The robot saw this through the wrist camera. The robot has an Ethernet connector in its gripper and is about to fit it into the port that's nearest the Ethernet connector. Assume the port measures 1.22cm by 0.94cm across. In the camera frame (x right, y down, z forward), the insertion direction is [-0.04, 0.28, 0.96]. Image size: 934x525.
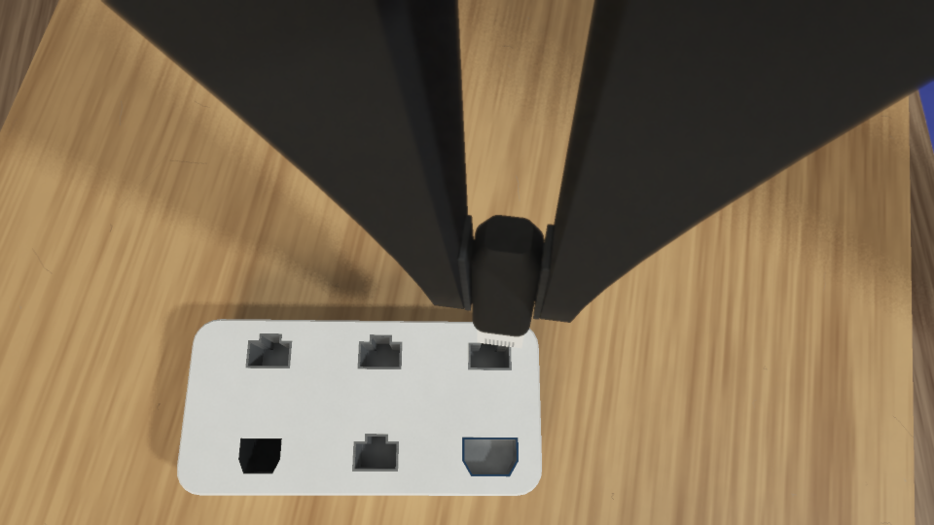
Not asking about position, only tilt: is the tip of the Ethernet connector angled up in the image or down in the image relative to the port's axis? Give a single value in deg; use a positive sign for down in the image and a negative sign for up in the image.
11
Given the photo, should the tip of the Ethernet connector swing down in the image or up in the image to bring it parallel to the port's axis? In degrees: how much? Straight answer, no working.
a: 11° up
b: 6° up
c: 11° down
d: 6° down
a
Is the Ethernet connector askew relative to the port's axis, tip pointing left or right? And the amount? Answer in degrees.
Right, 3°
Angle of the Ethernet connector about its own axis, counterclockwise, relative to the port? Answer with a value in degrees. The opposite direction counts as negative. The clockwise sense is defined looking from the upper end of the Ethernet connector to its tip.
-8
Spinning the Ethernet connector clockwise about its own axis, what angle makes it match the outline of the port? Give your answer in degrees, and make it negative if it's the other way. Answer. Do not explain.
-8
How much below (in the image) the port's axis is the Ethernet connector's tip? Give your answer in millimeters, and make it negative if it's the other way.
-1.0
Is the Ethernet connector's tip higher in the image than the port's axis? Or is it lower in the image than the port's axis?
Higher
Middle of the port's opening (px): (489, 356)
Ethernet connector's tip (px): (500, 333)
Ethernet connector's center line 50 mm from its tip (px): (508, 239)
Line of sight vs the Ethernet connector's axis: 21°
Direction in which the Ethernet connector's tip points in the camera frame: [0.02, 0.46, 0.89]
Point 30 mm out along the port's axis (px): (497, 341)
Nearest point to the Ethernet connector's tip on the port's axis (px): (499, 337)
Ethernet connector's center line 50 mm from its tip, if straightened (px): (524, 288)
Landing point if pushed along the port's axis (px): (490, 353)
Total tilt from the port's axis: 12°
